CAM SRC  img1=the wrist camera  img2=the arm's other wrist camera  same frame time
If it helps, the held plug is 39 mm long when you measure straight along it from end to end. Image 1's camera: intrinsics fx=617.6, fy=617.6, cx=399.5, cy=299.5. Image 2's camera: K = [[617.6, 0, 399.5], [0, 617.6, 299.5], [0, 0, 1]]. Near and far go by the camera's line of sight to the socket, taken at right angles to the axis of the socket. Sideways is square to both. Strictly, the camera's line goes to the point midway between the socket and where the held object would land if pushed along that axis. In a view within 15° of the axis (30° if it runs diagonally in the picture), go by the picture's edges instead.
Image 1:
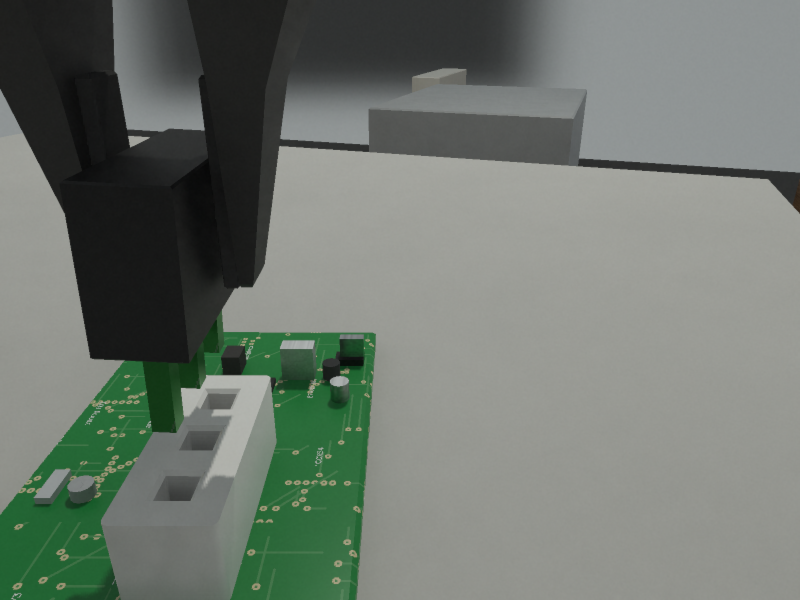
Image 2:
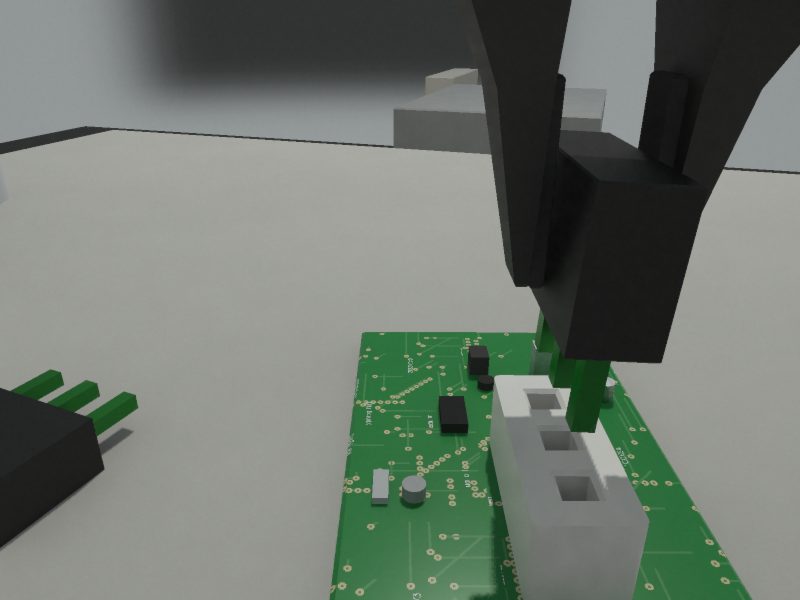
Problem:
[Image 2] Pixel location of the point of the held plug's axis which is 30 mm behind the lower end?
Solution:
(593, 211)
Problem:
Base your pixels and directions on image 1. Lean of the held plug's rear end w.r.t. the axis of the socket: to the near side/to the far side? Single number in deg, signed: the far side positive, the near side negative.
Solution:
-1
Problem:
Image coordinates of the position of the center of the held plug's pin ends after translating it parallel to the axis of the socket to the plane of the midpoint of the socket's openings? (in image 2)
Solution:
(554, 431)
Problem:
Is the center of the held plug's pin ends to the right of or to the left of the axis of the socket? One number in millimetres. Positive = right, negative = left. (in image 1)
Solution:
0.3
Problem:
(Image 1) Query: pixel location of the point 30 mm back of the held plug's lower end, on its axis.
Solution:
(175, 211)
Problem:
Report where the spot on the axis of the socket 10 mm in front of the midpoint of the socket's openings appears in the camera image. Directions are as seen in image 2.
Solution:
(565, 388)
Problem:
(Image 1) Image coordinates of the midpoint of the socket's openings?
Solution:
(199, 437)
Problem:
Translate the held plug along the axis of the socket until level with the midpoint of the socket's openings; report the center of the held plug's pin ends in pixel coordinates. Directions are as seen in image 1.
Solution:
(200, 431)
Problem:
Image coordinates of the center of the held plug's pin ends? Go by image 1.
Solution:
(192, 382)
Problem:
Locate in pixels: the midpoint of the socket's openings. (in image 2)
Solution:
(558, 437)
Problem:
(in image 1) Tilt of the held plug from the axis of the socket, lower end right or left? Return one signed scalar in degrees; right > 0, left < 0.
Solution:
-3
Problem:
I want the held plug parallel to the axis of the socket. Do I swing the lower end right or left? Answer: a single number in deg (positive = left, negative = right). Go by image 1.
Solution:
-3
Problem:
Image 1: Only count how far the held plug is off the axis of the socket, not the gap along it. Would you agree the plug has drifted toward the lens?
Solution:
No
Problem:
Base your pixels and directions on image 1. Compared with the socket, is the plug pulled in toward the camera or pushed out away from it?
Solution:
Pushed out
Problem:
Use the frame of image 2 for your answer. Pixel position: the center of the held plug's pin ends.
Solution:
(561, 382)
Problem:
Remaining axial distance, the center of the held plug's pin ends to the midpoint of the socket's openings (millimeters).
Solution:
10.1 mm
